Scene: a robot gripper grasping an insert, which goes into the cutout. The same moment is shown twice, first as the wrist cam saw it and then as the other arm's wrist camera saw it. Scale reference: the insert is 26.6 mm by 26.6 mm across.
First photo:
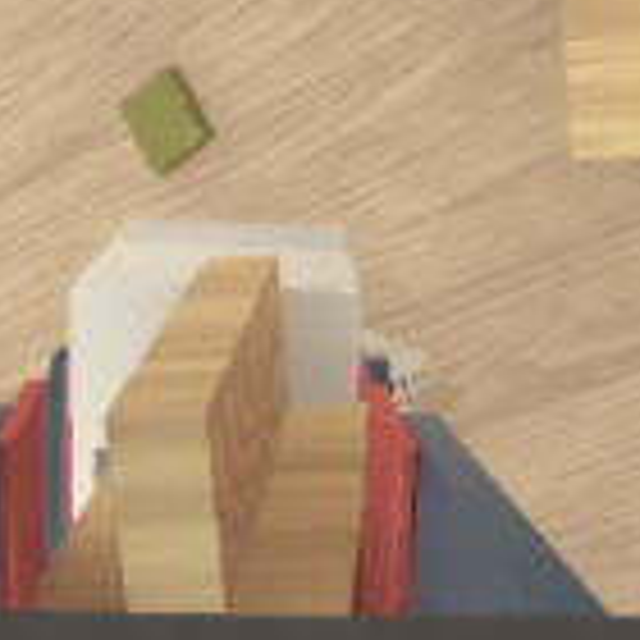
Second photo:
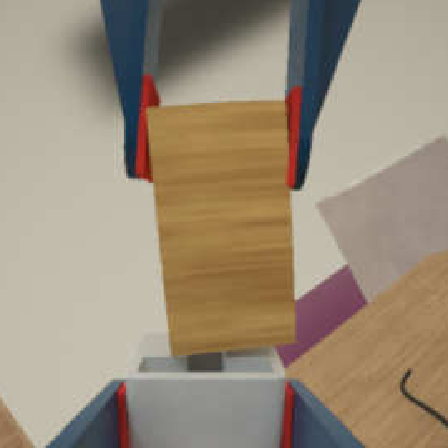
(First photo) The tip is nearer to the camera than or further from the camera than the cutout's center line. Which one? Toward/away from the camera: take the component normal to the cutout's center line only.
Nearer
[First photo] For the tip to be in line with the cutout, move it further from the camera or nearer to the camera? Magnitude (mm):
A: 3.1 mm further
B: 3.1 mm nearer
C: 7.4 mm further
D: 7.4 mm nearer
C
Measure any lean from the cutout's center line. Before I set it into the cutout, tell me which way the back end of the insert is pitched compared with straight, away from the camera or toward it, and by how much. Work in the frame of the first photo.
Away from the camera by 4°
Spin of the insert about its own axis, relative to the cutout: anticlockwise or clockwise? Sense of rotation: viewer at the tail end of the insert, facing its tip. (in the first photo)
Anticlockwise
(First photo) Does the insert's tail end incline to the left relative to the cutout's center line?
Yes
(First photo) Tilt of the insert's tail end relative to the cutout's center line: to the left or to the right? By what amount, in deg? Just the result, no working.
Left, 4°
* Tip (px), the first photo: [253, 374]
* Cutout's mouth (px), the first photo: [212, 422]
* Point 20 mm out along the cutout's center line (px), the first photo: [198, 482]
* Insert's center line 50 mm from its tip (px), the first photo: [173, 575]
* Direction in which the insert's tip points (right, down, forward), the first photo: [0.16, -0.30, 0.94]
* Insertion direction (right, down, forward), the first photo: [0.08, -0.26, 0.96]
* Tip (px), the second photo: [225, 330]
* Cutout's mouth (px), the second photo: [205, 351]
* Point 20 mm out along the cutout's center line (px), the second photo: [205, 261]
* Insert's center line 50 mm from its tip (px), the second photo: [208, 111]
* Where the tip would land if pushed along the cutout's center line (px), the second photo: [225, 342]
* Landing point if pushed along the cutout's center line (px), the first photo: [254, 367]
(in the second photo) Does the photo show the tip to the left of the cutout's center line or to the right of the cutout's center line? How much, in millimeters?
Right, 4.4 mm
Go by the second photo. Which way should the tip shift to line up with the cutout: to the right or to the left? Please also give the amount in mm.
Left, 4.4 mm
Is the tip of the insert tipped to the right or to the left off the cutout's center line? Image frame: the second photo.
Right
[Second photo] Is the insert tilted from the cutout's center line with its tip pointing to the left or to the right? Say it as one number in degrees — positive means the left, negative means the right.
-4
